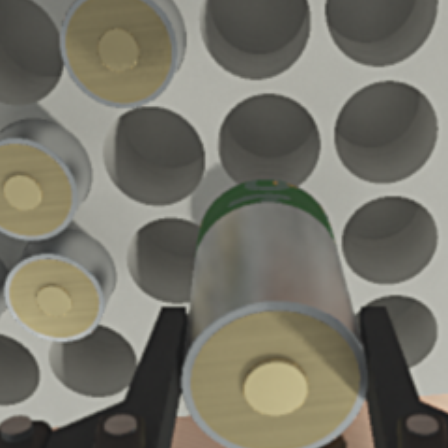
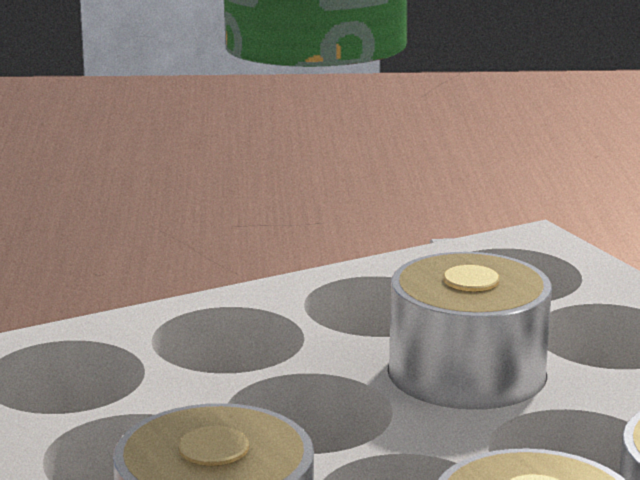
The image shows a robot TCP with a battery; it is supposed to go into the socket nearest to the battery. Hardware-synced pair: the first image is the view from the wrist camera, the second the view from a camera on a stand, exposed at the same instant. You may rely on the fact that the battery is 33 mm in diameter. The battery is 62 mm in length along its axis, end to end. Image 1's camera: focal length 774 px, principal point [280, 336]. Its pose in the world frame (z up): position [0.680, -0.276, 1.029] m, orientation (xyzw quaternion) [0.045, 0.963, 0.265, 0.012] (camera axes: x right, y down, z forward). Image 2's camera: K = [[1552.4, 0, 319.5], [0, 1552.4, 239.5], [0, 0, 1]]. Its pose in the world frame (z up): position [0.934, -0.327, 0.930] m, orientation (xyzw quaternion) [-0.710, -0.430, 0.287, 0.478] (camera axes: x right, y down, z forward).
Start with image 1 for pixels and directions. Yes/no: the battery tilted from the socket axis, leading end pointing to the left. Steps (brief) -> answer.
Leading end at [265, 243]
50 mm back along its center line: [273, 352]
If it were straight, that would be at [261, 353]
The difference has a component of 11.9 px to the right
At about 5.34 px/mm, that's 11.9 / 5.34 = 2.2 mm
Its back end leans asin(2.2 / 50) = 3° that way, so its leading end points to the left
=> Yes
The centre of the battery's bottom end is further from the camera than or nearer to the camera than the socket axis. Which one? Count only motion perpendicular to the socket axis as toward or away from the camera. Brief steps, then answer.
Image 1: leading end at [265, 243], socket at [269, 146]
Image 2: leading end at [315, 46], socket at [308, 411]
Let g be the gap along the axis, d the offset away from image 1's camera, and s the offset to the right in image 1
s ≈ 0.1 mm
In image 1 it looks 23.1 mm out along the axis: 0.29 g + 0.96 d = 23.1
In image 2 it looks 66.1 mm out along the axis: 0.88 g + 0.16 d + 0.45 s = 66.1
Solving: g = 74.8 mm, d = 1.5 mm
=> Further
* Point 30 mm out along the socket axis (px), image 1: [267, 176]
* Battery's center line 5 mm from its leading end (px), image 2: [315, 19]
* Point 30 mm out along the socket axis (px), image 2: [309, 274]
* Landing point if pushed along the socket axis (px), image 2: [314, 410]
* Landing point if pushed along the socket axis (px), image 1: [269, 149]
